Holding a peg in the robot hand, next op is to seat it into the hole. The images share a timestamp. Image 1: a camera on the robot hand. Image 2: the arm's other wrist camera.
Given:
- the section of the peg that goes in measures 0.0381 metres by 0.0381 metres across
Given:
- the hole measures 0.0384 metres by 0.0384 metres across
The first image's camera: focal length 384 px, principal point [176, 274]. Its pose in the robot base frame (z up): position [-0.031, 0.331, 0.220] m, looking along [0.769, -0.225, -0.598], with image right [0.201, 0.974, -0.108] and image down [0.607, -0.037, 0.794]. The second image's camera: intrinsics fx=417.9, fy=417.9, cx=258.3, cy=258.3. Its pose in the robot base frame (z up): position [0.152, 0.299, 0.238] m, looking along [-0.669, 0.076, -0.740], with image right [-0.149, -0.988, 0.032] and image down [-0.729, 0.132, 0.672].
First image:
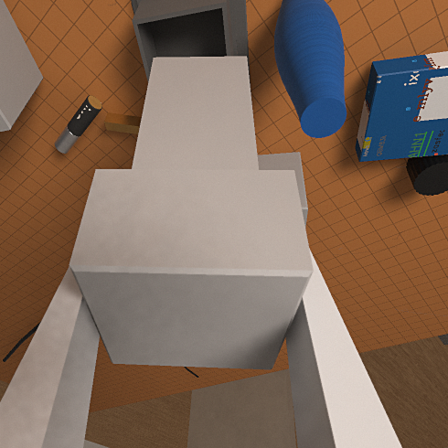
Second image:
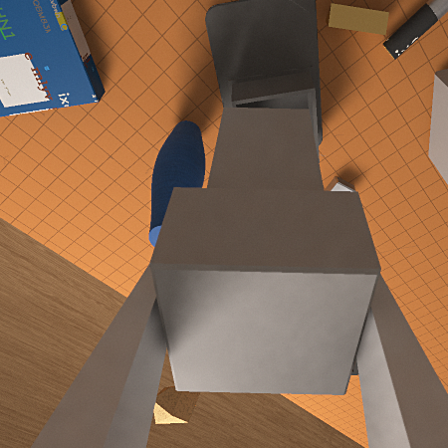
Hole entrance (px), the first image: [186, 61]
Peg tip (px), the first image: [199, 101]
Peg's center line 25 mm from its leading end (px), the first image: [197, 134]
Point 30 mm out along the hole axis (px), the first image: [180, 93]
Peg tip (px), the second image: [265, 147]
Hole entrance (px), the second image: [277, 134]
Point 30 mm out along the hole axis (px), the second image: [282, 162]
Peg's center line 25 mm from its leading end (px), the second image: [264, 174]
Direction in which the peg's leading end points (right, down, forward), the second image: [0.02, -0.66, 0.75]
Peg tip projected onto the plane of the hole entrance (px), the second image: [262, 124]
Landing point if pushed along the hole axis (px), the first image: [203, 73]
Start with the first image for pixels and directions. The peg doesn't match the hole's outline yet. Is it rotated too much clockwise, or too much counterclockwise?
It's rotated too much clockwise.
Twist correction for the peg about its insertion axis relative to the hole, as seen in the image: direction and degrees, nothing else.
counterclockwise 10°
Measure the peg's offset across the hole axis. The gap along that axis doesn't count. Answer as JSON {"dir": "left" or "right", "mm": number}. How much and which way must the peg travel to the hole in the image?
{"dir": "left", "mm": 9}
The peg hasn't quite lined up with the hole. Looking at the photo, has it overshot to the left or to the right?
It has overshot to the right.
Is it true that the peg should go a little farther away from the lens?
No
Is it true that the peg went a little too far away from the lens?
Yes
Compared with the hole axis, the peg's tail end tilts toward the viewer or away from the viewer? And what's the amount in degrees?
1° away
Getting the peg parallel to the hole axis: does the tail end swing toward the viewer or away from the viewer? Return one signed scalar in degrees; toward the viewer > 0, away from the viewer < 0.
1
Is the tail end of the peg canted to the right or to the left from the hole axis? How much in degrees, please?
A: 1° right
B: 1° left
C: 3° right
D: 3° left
C
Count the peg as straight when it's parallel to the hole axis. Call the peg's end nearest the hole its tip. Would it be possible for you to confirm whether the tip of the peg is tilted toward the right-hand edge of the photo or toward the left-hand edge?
It is tilted toward the left-hand edge.
